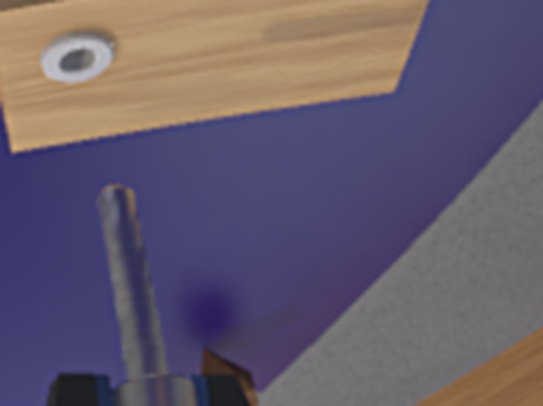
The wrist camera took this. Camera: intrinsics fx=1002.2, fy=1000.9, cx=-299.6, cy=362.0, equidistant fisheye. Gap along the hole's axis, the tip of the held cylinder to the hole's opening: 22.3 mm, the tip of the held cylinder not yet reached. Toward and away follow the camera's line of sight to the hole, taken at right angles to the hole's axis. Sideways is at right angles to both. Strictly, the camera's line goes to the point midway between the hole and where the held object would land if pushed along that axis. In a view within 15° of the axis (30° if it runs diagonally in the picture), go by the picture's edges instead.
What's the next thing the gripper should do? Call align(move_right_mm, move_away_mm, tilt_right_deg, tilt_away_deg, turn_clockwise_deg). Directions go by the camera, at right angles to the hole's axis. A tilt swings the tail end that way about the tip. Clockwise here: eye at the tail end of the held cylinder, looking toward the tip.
align(0.0, 0.0, 2, 4, 0)
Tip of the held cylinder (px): [114, 191]
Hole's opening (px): [78, 61]
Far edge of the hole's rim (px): [81, 72]
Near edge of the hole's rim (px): [75, 50]
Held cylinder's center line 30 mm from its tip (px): [150, 397]
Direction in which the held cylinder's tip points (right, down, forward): [0.03, -0.91, 0.41]
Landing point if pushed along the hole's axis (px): [78, 61]
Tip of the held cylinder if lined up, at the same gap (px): [114, 191]
